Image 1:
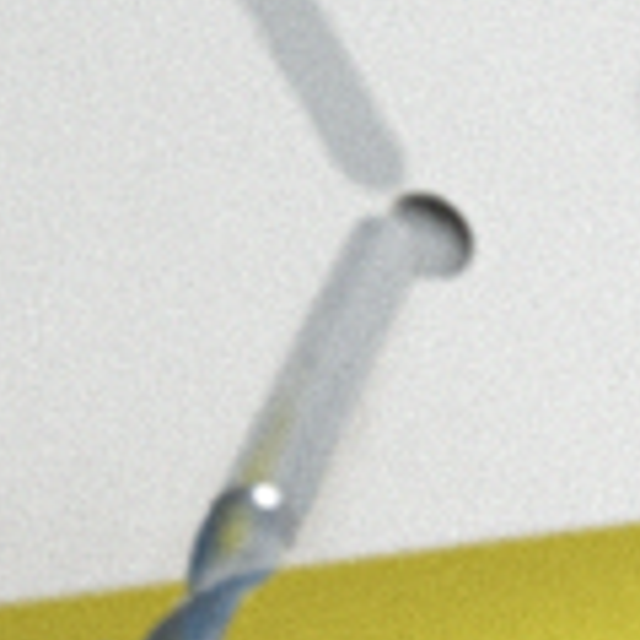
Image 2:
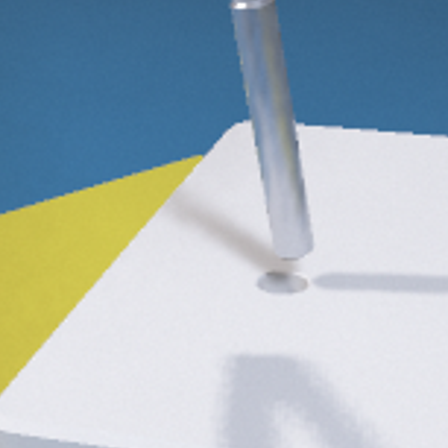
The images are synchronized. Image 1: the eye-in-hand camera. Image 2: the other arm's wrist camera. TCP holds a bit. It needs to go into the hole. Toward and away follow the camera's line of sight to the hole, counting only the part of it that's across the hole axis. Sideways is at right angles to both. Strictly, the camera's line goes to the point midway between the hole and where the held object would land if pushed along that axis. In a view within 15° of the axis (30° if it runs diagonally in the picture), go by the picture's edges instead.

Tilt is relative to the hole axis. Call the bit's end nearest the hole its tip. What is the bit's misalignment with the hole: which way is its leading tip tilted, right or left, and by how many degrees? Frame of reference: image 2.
Right, 8 degrees
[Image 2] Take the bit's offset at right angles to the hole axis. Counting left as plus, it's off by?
-1.2 mm
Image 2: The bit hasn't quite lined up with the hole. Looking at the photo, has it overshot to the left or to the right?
It has overshot to the right.
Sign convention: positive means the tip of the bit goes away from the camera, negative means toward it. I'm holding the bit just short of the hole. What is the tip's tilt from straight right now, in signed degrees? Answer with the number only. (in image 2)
4
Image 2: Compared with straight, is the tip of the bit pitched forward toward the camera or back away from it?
The tip is pitched back away from the camera.
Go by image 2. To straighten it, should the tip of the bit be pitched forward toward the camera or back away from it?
The tip should be pitched forward toward the camera.
